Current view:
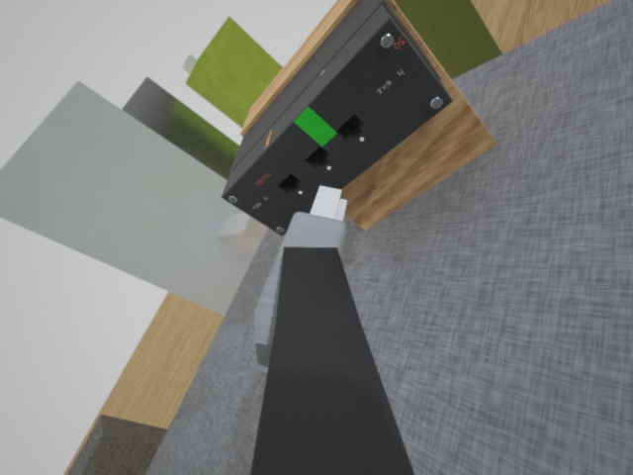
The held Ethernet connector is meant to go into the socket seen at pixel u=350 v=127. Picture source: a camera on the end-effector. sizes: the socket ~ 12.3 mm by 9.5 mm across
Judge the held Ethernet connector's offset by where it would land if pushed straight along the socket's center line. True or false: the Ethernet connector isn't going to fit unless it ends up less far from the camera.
False
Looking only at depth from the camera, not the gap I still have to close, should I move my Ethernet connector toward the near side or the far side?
Toward the far side.
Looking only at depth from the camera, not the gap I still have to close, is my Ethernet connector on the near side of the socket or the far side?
It's on the near side.
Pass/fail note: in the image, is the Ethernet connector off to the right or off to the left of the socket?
Off to the left
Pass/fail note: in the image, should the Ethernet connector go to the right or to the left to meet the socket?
To the right
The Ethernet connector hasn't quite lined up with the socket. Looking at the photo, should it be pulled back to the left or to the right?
It should be pulled back to the right.
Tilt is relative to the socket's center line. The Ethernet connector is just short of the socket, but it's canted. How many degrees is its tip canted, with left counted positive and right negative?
-11°
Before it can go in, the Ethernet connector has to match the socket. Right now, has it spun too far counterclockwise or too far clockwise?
counterclockwise
